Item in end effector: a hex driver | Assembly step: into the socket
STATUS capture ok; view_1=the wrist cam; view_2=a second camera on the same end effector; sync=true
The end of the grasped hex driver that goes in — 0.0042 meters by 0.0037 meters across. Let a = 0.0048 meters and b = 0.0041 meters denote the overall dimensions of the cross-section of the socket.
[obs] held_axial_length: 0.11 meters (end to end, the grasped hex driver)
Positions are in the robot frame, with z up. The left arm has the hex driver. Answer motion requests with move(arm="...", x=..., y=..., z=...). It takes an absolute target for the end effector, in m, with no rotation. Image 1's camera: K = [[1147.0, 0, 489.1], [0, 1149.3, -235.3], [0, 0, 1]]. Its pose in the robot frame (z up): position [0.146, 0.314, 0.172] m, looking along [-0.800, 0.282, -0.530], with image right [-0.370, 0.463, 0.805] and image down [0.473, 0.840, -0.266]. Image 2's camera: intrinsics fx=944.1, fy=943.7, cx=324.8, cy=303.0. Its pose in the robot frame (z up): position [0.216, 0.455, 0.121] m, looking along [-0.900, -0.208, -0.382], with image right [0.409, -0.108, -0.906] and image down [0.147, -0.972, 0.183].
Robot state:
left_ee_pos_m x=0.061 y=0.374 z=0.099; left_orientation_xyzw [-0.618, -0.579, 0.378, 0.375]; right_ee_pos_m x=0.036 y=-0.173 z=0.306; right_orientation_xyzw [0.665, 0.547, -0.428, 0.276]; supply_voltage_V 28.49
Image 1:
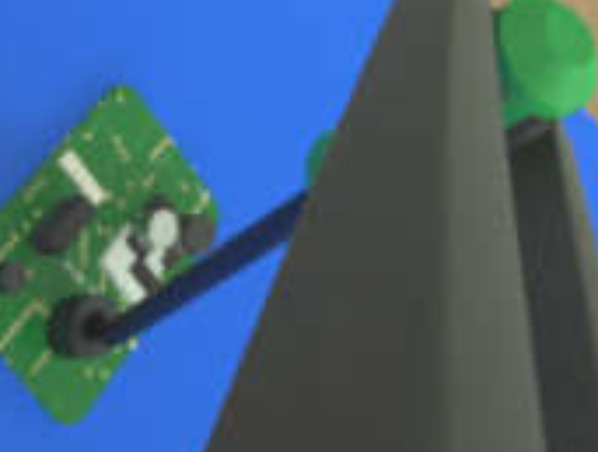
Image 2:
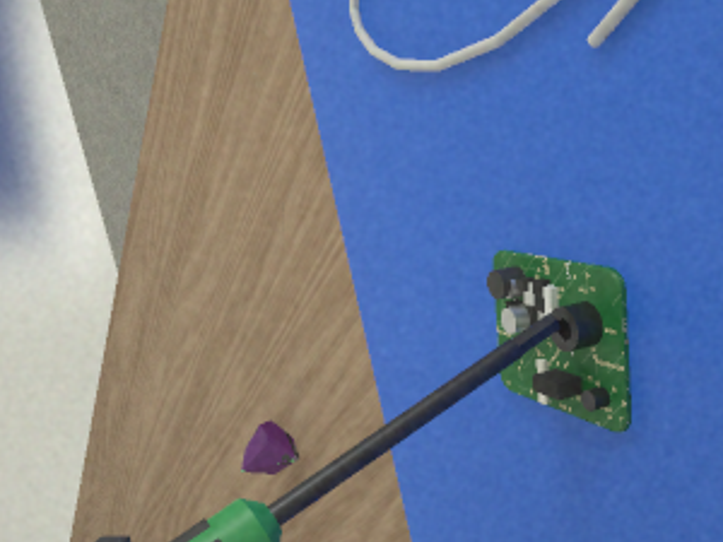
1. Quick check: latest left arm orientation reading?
[-0.618, -0.579, 0.378, 0.375]
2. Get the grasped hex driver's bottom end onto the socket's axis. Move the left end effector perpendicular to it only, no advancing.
move(arm="left", x=0.061, y=0.372, z=0.099)
